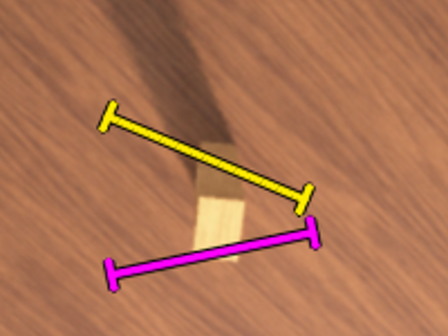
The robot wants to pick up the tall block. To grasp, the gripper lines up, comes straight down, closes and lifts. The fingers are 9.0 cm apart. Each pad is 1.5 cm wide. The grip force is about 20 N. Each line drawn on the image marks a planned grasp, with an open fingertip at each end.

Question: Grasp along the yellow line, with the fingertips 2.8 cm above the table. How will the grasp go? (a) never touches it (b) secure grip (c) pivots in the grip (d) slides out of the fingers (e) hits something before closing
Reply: b
